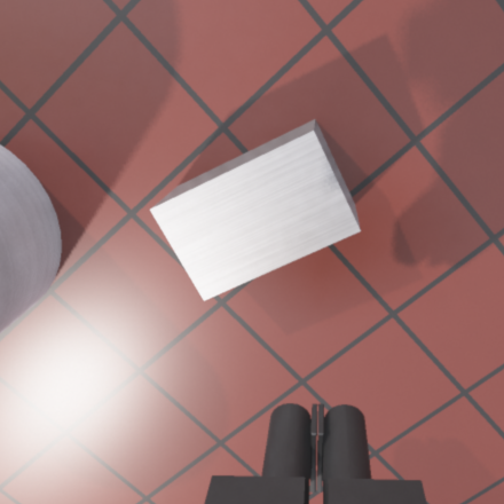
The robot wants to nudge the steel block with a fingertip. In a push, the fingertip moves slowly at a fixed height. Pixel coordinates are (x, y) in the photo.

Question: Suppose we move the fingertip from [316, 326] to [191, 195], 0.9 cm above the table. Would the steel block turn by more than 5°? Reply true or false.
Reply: true
